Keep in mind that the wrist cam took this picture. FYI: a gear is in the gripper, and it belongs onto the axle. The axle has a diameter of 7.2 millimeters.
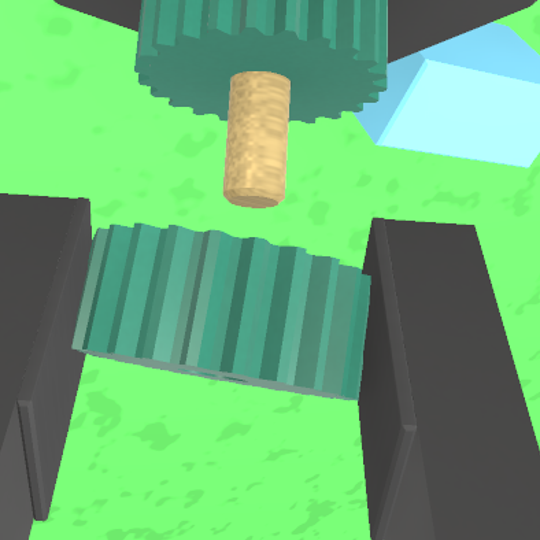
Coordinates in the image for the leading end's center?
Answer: (233, 260)
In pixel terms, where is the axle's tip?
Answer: (253, 202)
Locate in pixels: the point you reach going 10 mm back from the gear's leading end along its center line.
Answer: (216, 355)
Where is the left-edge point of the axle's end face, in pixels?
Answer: (228, 200)
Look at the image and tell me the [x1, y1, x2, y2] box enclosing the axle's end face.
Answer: [228, 195, 278, 208]
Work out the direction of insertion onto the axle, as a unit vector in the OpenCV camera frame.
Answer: [0.06, -0.95, 0.31]
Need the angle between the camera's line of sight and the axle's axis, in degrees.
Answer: 76
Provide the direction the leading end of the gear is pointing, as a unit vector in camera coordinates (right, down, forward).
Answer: [0.17, -0.94, 0.30]
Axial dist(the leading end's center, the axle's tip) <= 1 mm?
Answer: No
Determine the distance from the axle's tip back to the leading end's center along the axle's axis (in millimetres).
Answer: 7
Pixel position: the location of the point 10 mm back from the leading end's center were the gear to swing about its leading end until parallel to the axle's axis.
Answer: (226, 356)
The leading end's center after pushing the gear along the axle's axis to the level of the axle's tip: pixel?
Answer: (237, 193)
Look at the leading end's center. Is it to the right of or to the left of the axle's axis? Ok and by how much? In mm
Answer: 2 mm left
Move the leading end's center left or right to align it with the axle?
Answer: Right
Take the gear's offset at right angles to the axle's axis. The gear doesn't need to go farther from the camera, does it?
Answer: Yes, it does.
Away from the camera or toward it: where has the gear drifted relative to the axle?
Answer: Toward it
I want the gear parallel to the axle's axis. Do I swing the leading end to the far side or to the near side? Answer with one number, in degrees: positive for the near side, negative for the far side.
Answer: -1
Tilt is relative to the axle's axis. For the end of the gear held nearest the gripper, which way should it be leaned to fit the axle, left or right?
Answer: right
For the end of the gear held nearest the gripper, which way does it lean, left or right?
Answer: left
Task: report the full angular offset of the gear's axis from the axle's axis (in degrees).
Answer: 6
